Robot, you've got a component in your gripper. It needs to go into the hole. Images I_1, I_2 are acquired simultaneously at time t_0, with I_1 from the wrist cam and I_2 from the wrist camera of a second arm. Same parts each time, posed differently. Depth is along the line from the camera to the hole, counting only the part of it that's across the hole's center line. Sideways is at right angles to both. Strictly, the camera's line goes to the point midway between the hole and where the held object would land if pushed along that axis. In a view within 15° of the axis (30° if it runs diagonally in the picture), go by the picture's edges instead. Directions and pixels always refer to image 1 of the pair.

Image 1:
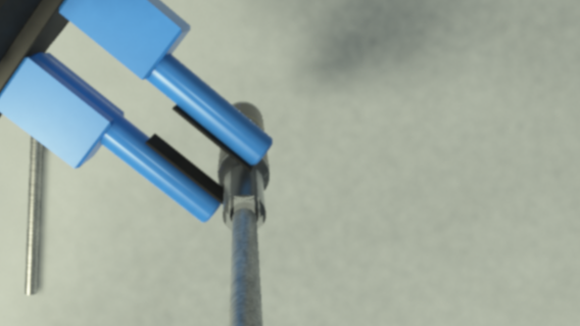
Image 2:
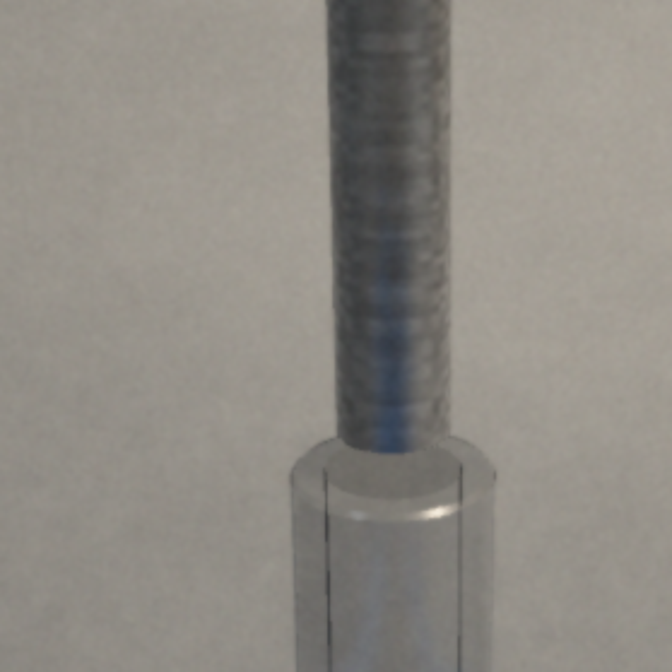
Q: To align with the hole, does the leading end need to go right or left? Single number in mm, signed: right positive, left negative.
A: 0
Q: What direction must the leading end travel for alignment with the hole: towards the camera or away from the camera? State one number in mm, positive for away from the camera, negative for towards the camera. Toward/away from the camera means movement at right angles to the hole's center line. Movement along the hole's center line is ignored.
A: 0
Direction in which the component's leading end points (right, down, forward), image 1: [-0.06, -0.39, 0.92]

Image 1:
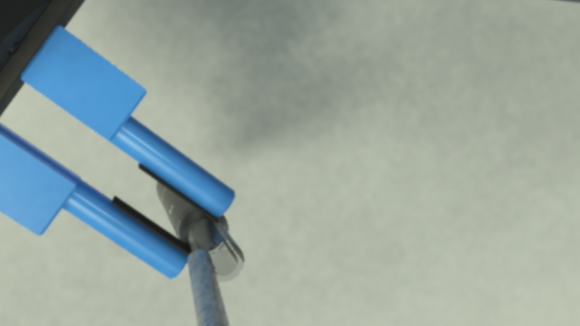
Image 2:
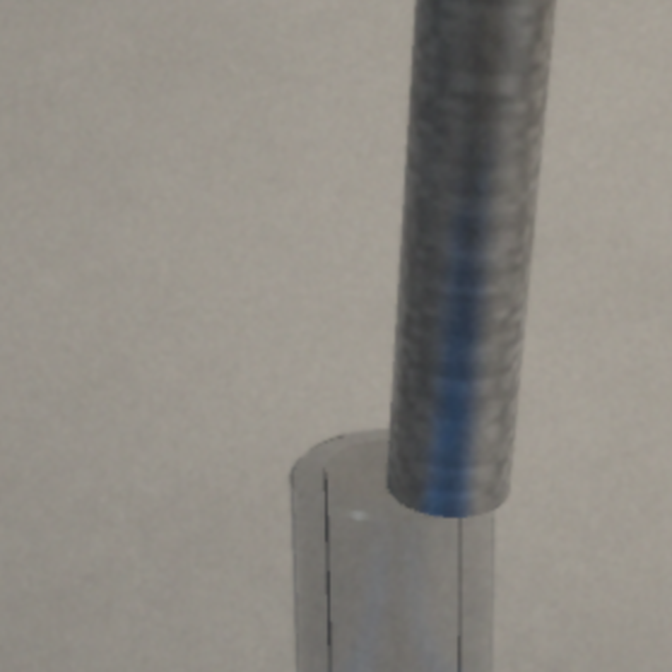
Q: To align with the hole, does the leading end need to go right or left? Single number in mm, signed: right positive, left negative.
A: 7
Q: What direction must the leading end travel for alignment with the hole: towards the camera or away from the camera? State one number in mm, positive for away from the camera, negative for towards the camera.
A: 6
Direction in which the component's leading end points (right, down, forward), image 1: [-0.20, -0.26, 0.95]

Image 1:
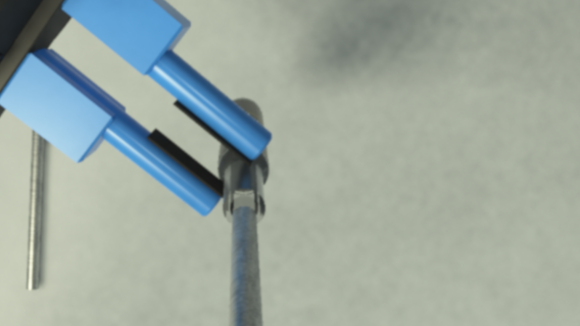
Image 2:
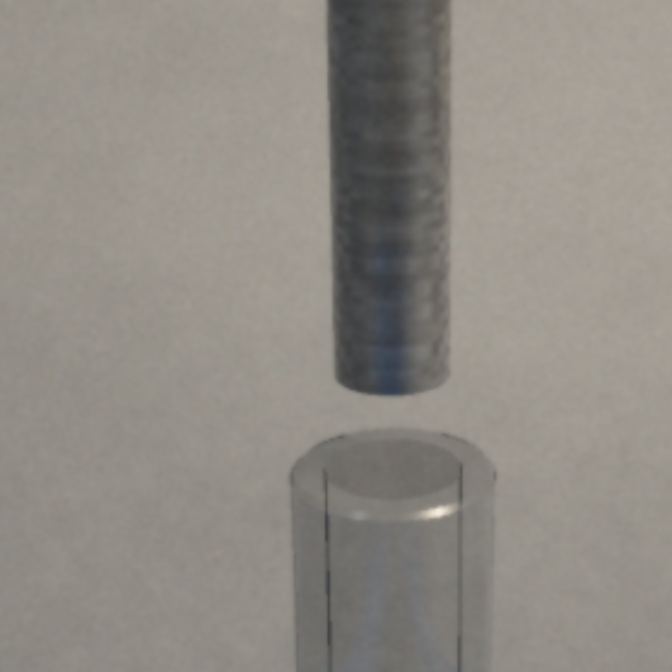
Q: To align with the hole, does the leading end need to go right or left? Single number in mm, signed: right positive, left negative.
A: 0
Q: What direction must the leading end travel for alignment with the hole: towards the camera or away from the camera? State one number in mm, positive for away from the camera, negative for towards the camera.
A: 0
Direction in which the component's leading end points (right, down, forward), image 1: [-0.06, -0.39, 0.92]

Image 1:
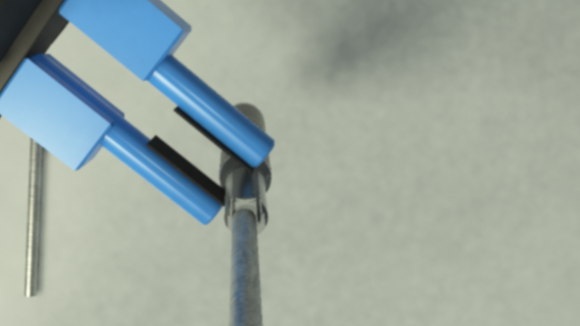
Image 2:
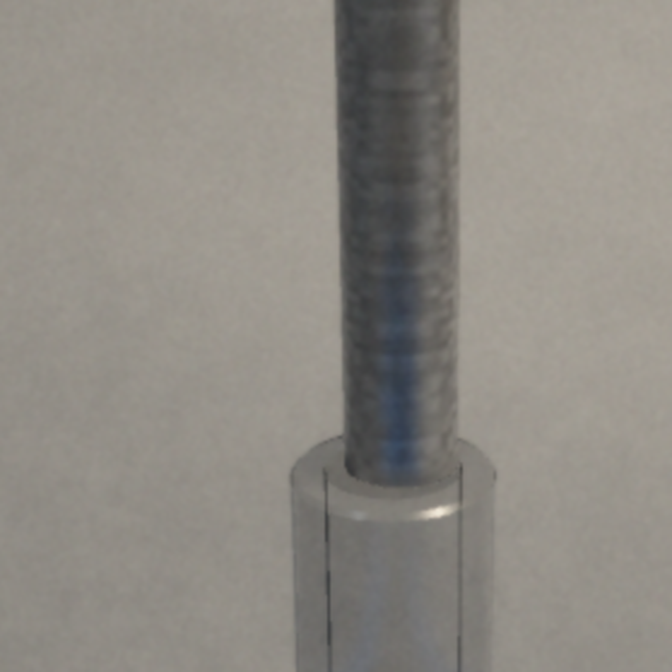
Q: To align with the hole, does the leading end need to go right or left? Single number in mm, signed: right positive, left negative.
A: 1
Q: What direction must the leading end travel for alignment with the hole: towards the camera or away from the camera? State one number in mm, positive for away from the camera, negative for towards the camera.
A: 0
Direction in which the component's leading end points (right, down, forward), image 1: [-0.06, -0.39, 0.92]
